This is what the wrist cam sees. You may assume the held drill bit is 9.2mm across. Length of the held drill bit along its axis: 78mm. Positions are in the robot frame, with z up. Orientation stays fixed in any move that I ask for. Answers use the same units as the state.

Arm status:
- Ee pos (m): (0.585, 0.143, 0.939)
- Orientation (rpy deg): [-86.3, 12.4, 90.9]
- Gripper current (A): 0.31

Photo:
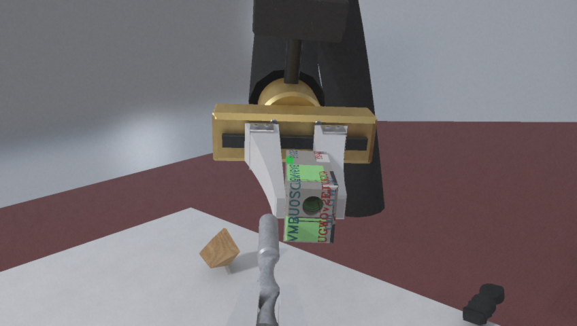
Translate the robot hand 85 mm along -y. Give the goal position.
(0.585, 0.058, 0.939)
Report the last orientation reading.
[-86.3, 12.4, 90.9]
